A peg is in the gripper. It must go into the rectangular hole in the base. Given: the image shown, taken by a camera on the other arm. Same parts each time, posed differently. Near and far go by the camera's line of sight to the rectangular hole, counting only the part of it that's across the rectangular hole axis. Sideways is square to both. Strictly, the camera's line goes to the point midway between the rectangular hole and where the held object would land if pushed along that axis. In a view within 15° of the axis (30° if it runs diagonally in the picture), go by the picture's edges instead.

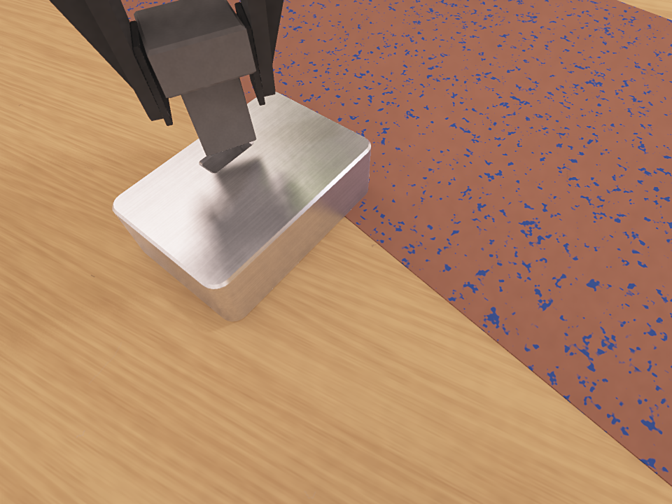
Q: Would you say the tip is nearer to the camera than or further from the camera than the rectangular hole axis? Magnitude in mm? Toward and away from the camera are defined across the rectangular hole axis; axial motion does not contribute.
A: 3 mm nearer
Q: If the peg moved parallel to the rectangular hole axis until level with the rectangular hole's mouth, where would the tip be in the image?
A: (233, 156)

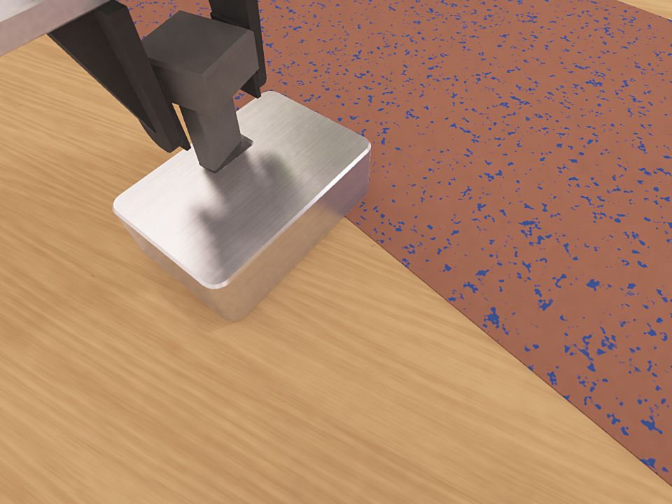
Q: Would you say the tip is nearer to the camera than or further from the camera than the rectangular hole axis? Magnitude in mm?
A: 0 mm
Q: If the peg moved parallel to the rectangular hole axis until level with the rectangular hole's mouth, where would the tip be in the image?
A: (222, 153)

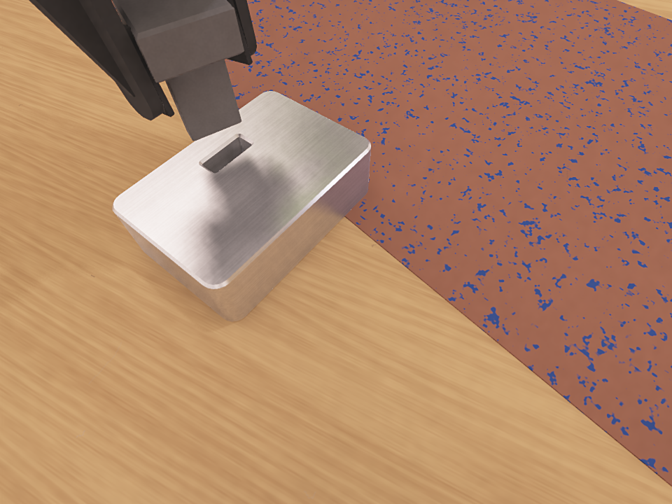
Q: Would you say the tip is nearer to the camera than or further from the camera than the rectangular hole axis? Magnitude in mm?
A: 2 mm further
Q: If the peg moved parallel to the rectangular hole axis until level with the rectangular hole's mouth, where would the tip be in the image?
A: (222, 149)

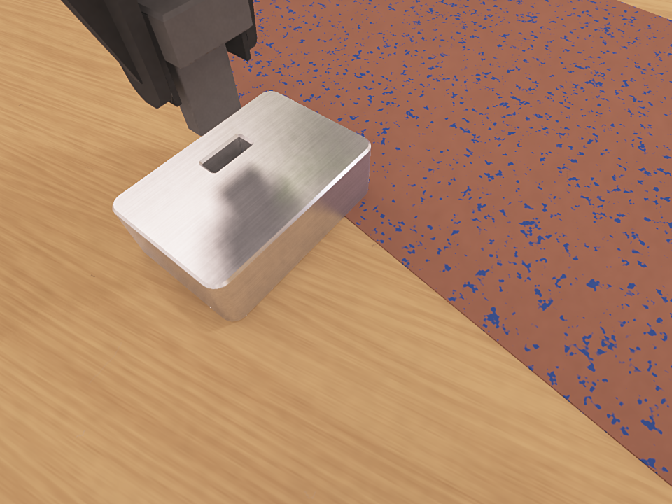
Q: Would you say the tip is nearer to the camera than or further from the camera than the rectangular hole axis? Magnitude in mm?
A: 0 mm
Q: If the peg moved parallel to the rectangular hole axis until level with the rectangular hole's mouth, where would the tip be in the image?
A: (226, 152)

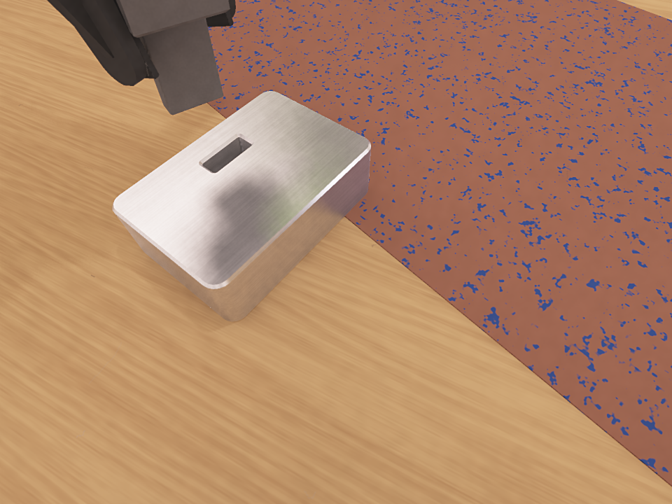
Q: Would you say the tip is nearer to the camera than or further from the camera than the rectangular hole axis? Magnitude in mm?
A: 3 mm further
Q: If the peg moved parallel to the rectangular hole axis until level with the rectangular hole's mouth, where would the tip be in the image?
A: (212, 151)

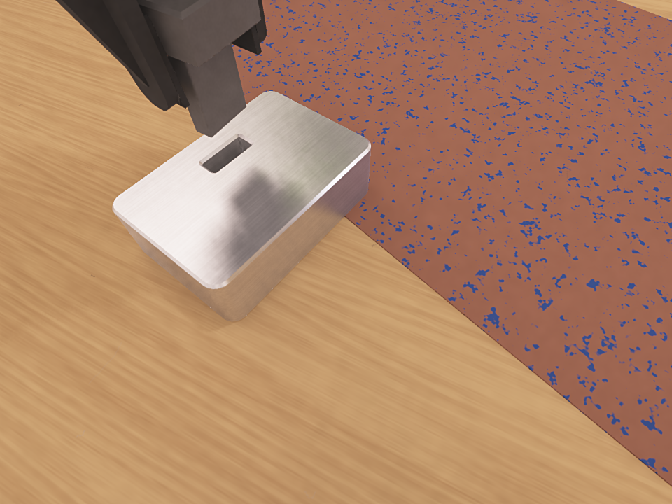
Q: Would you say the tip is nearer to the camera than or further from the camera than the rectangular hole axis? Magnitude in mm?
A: 3 mm nearer
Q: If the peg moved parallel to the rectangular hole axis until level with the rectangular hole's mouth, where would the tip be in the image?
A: (233, 156)

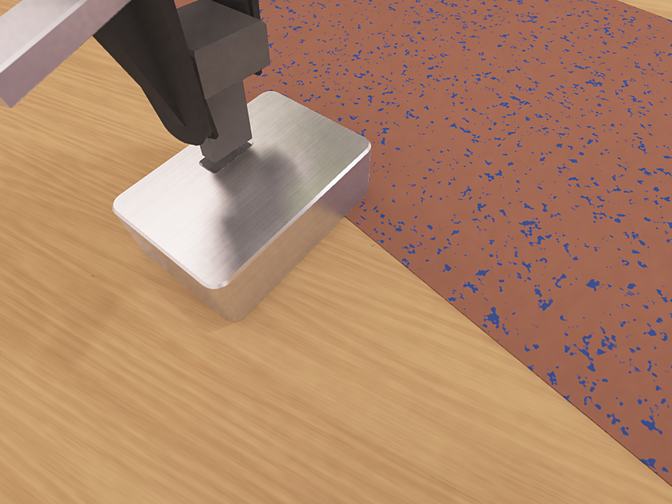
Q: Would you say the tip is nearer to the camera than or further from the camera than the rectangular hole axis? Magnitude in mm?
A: 2 mm nearer
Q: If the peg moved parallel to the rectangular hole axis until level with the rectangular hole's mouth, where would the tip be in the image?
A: (230, 155)

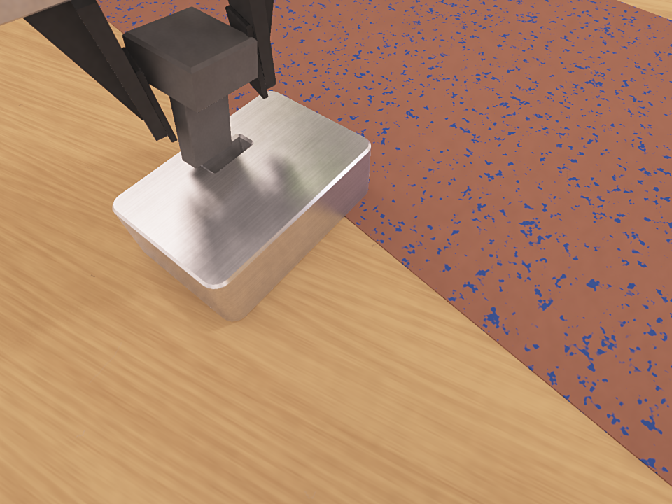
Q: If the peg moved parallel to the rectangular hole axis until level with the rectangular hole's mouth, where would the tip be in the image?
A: (209, 156)
